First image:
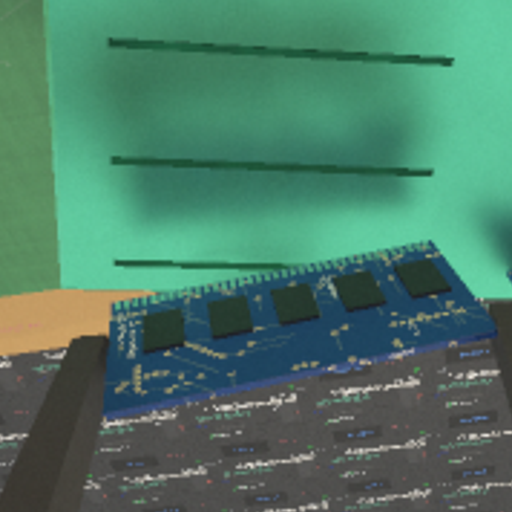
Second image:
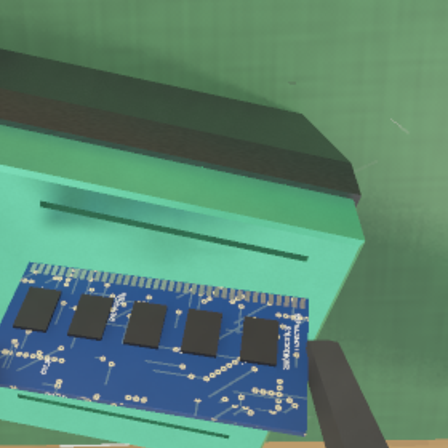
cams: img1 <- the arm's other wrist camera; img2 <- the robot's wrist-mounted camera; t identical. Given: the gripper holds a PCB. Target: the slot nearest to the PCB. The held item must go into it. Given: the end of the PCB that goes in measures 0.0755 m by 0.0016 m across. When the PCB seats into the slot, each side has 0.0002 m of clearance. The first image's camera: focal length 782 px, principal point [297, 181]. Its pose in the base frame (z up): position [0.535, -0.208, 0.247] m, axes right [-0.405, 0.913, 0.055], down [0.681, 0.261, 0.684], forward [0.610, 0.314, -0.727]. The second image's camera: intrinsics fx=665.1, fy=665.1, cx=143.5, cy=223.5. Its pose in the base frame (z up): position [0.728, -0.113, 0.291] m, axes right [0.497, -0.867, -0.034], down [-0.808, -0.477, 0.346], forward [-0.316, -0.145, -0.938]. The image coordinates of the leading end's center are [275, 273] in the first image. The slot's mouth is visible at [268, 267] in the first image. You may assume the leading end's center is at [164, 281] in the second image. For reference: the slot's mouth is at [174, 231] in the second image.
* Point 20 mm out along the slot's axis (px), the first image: [272, 315]
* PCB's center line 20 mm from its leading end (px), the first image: [290, 318]
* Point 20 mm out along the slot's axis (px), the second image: [170, 278]
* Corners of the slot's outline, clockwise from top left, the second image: [44, 201], [304, 255], [302, 261], [43, 207]
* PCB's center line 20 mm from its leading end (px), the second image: [150, 338]
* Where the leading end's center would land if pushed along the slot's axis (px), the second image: [167, 250]
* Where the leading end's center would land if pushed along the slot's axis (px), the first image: [272, 243]
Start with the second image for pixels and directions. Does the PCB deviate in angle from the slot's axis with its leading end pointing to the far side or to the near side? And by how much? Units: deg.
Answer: 5° to the near side
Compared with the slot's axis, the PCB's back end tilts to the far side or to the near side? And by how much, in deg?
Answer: 5° to the far side
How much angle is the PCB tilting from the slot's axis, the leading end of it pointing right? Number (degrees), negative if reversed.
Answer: 6
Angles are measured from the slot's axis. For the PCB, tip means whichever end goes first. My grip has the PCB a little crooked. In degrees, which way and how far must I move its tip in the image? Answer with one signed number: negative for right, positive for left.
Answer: 6°
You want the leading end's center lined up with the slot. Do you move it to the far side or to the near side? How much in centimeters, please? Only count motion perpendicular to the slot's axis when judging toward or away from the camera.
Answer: 0.7 cm to the near side
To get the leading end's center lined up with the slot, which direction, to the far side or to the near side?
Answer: Near side
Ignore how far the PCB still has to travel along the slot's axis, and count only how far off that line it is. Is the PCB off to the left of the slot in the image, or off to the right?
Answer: It's off to the left.
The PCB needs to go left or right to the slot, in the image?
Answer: Right
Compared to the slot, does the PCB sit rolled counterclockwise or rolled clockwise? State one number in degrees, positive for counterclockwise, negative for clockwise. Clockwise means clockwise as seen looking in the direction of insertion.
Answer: 11
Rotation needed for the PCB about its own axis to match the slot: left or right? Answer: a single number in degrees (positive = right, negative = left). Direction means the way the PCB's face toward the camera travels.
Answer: 11
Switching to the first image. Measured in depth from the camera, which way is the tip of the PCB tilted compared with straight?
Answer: Away from the camera
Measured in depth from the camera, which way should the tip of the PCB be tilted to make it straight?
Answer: Toward the camera
